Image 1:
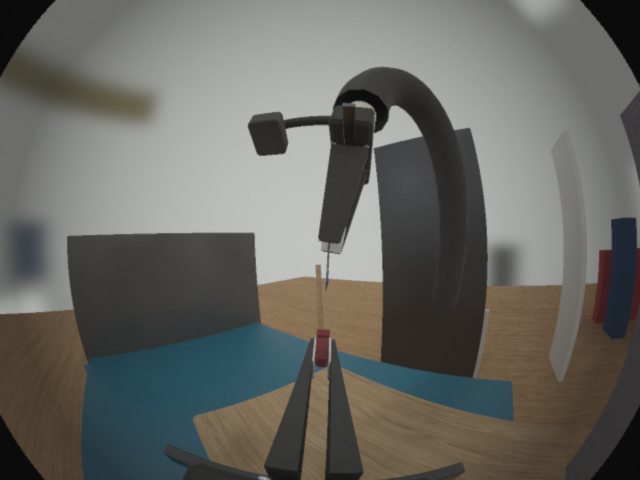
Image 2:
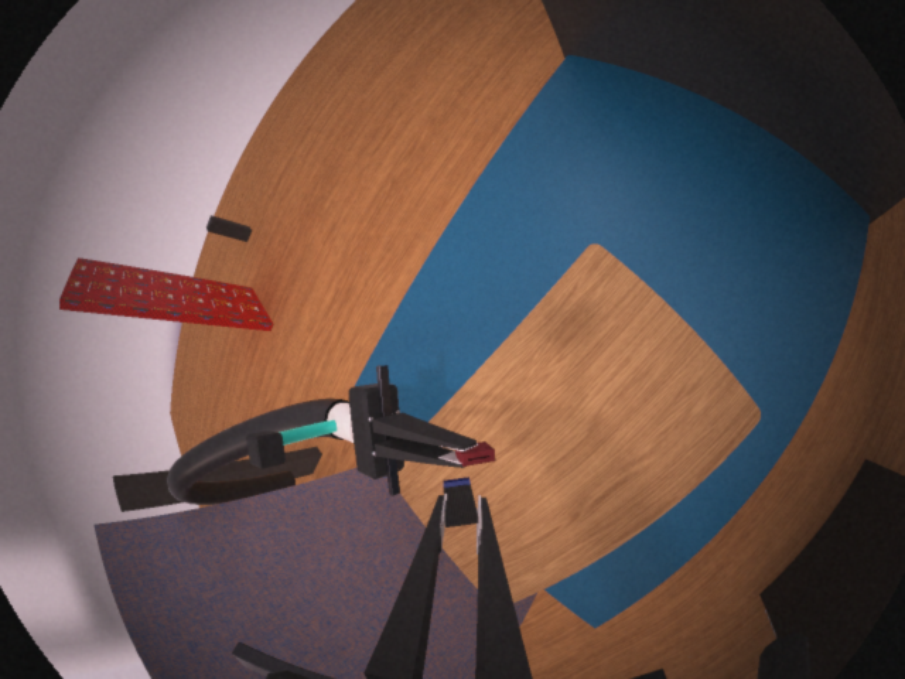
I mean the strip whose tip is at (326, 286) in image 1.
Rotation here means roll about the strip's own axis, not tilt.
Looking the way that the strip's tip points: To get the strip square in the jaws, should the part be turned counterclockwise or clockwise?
Clockwise
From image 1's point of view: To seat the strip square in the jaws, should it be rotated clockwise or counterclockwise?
Counterclockwise
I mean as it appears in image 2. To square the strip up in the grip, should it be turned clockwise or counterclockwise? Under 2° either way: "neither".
Clockwise
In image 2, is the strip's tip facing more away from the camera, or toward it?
Away
